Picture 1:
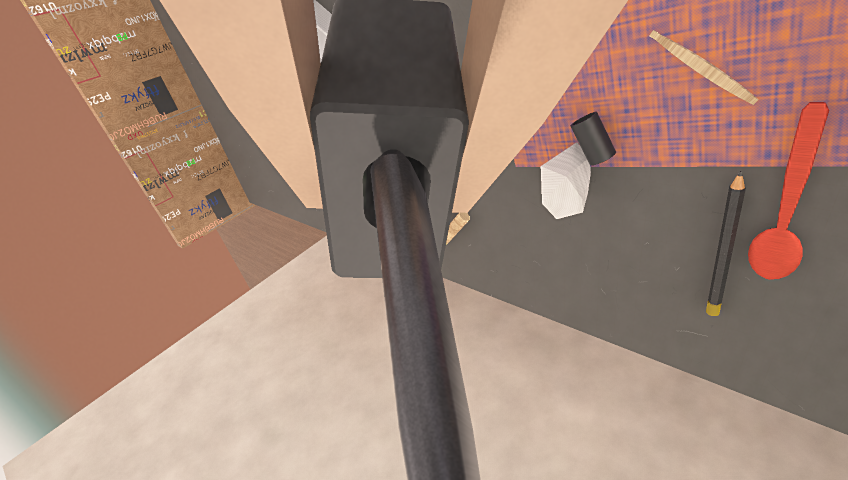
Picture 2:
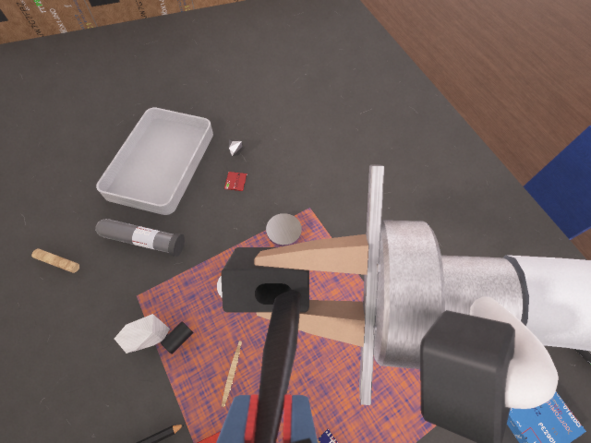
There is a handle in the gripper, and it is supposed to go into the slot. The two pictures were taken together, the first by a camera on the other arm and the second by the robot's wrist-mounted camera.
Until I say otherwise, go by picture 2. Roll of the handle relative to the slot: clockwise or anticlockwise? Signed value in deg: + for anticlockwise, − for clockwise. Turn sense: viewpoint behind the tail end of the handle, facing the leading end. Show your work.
Across its leading end, its midline runs from (281,297) to (296,292)
Matched to the slot, that would run from (280,294) to (296,294)
So it's rolled about 22° anticlockwise
Answer: +22
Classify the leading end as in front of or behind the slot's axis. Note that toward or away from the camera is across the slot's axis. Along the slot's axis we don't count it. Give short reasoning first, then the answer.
Picture 2: leading end at (288,294), slot at (273,294)
Picture 1: leading end at (397,167), slot at (396,197)
Let g be the gap along the axis, d the offset away from picture 2's camera, and s the offset to the right in picture 2
s ≈ 7.9 mm
In picture 2 it looks -0.9 mm out along the axis: 0.42 g + 0.91 d - 0.05 s = -0.9
In picture 1 it looks -5.1 mm out along the axis: 0.71 g + 0.09 d - 0.7 s = -5.1
Solving: g = 0.7 mm, d = -0.9 mm
Answer: in front
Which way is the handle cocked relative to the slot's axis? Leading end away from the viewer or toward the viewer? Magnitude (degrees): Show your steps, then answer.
Leading end at (288,294)
50 mm back along its center line: (277,363)
If it were straight, that would be at (286,350)
The difference has a component of 14.5 px away from the viewer
At about 2.29 px/mm, that's 14.5 / 2.29 = 6.3 mm
Its tail end leans asin(6.3 / 50) = 7° that way, so its leading end points toward the viewer
Answer: toward, 7°
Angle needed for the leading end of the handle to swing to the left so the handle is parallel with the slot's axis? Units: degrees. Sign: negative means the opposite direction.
+3
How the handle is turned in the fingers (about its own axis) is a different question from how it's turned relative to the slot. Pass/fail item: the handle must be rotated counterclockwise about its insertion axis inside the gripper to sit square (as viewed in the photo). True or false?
False
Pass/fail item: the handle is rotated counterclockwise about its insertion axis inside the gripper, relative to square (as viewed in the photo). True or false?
True
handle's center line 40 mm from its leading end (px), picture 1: (434,406)
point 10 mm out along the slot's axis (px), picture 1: (395,238)
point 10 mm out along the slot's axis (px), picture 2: (272,302)
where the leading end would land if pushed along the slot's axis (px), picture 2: (288,294)
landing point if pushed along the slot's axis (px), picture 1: (397,164)
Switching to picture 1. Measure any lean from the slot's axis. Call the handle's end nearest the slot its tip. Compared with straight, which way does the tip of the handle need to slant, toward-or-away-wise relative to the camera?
Away from the camera
